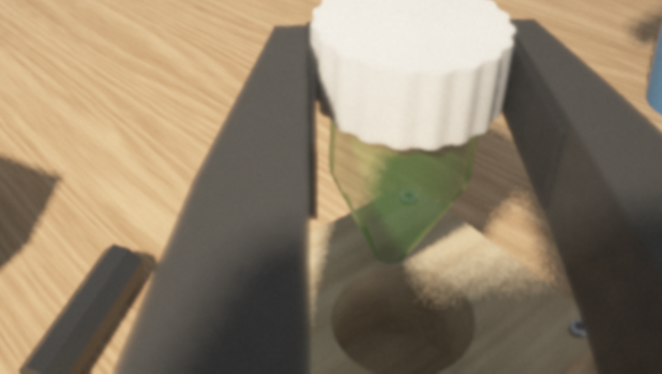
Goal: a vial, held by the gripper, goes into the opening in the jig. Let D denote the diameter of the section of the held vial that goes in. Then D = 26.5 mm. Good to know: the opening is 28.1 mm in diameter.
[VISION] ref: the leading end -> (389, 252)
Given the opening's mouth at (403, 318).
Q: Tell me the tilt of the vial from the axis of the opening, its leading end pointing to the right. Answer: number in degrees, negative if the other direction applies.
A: 0

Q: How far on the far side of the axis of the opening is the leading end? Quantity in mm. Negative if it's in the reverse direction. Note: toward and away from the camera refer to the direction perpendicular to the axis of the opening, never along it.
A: 15.1
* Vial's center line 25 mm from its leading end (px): (400, 159)
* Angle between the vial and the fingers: 90°
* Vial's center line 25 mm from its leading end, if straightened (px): (400, 158)
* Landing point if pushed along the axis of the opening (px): (388, 260)
